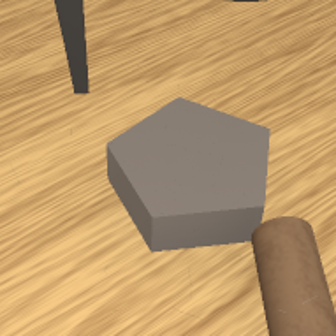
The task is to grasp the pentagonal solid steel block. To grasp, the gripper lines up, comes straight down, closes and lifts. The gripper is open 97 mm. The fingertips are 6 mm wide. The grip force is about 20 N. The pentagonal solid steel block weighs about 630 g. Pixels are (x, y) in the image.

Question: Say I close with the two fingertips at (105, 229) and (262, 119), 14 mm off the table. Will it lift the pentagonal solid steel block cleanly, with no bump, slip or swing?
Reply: Yes
